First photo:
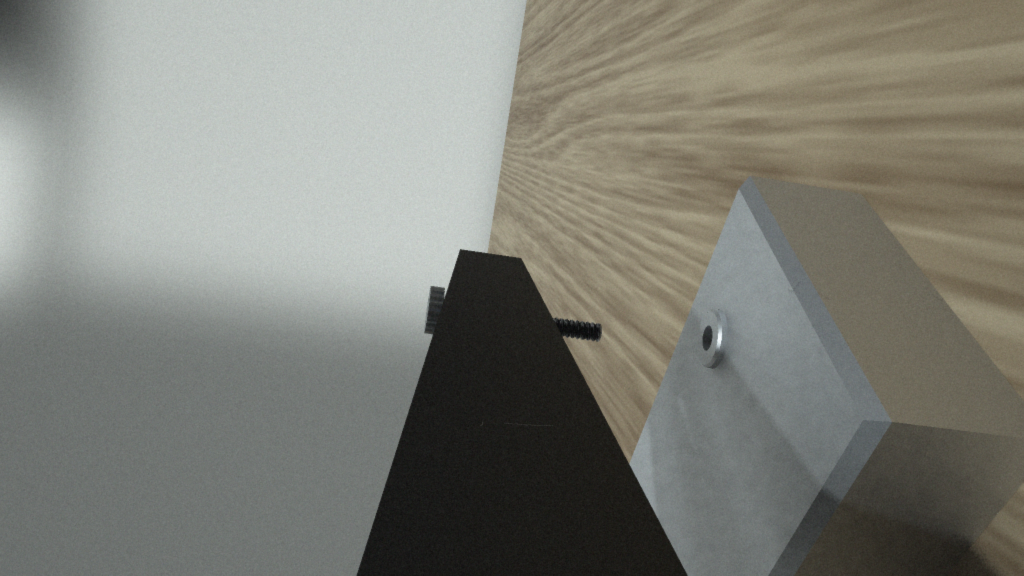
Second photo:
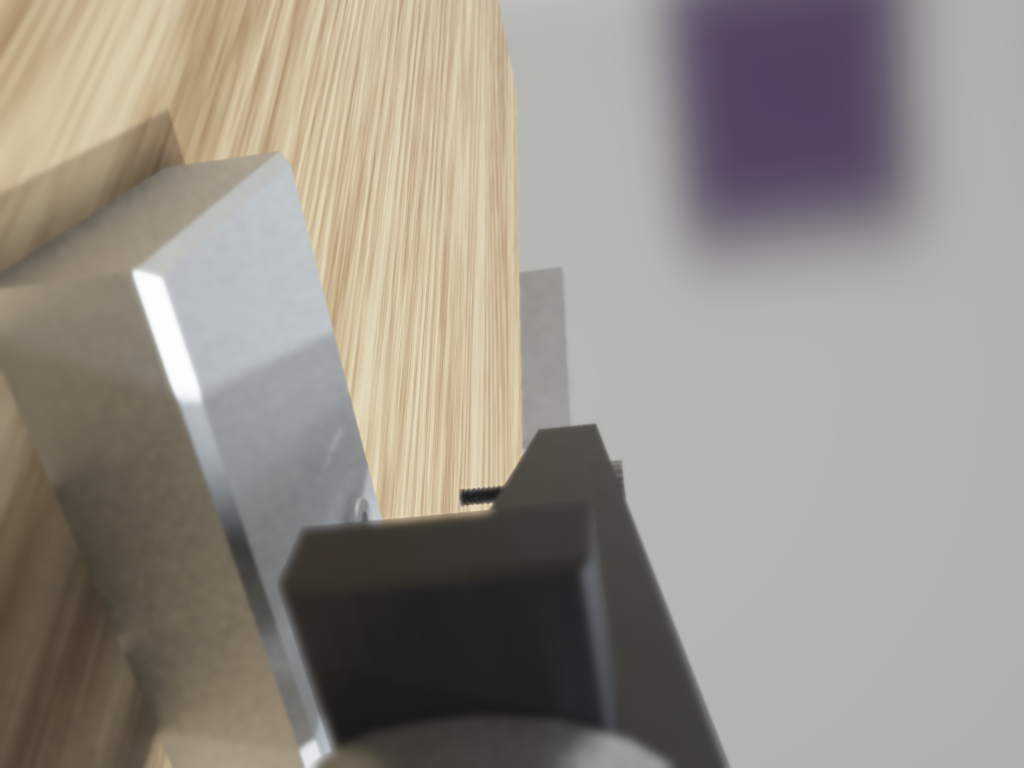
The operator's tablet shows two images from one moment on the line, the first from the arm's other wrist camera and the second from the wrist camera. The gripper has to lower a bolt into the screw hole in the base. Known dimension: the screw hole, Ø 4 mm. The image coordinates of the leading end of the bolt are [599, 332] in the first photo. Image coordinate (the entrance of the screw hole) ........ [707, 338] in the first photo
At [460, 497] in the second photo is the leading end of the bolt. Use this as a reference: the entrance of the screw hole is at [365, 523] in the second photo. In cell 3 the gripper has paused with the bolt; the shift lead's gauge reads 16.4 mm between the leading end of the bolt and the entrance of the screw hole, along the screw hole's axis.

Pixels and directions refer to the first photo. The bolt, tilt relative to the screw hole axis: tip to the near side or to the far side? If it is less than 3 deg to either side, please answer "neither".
neither
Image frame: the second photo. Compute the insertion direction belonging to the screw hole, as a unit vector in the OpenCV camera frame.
[-0.99, 0.11, 0.12]
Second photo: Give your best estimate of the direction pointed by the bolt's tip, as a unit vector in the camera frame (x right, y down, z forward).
[-0.99, 0.11, 0.12]
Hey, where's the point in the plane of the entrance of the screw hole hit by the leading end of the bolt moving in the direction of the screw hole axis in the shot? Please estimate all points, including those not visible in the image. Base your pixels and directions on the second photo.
[363, 507]
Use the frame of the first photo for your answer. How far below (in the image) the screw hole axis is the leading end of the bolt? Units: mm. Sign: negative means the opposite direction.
1.4
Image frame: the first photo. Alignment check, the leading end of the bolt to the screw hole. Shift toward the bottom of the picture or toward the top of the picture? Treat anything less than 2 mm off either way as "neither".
neither
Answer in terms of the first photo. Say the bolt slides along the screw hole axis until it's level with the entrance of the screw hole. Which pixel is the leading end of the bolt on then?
[700, 346]
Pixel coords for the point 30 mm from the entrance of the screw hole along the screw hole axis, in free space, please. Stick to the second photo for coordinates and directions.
[545, 506]
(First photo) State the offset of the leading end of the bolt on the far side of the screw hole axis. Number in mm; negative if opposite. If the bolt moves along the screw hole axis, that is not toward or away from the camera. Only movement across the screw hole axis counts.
2.4
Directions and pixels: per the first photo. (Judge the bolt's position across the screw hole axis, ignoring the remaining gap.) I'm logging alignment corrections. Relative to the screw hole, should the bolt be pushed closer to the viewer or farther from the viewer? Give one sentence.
It should be pushed closer to the viewer.
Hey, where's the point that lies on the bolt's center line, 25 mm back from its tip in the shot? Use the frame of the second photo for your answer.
[613, 483]
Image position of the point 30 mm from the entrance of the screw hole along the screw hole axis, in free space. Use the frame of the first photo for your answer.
[516, 312]
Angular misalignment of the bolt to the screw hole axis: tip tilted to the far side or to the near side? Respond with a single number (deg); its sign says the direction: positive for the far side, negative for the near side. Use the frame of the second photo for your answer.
0
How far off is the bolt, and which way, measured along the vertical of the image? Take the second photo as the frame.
2.7 mm toward the top
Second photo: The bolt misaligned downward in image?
No
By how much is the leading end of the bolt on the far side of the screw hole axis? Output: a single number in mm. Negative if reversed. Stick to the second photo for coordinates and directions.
-0.5
